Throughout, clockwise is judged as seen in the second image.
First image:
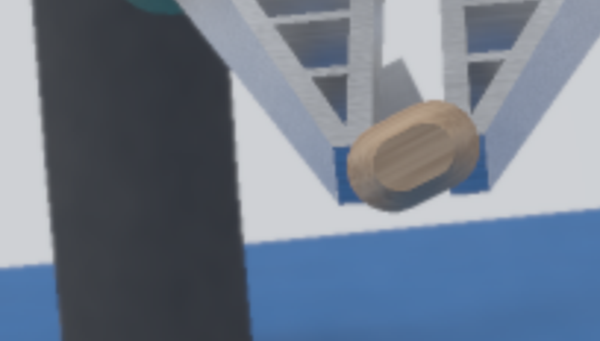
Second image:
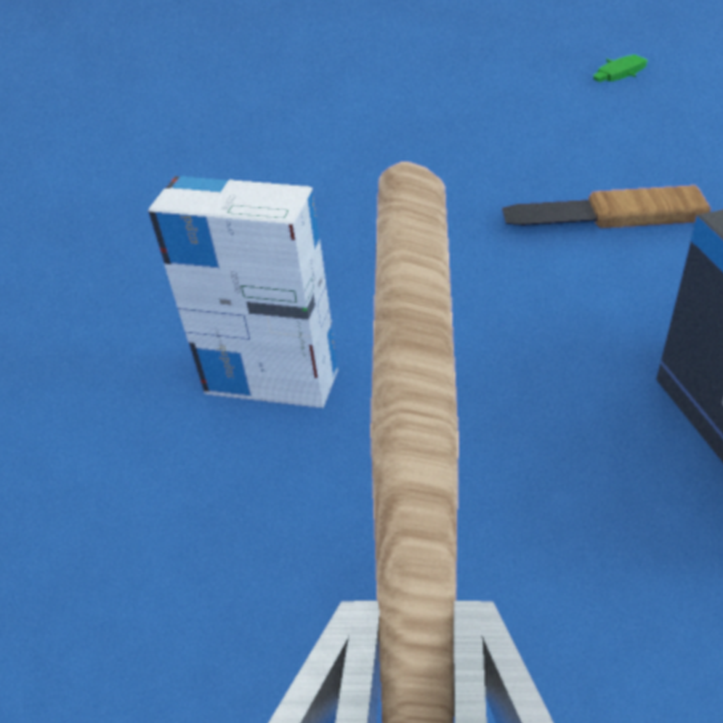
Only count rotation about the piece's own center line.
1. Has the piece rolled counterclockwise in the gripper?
no
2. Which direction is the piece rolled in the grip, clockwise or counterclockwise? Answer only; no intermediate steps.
clockwise
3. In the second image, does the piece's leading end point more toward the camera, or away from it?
away
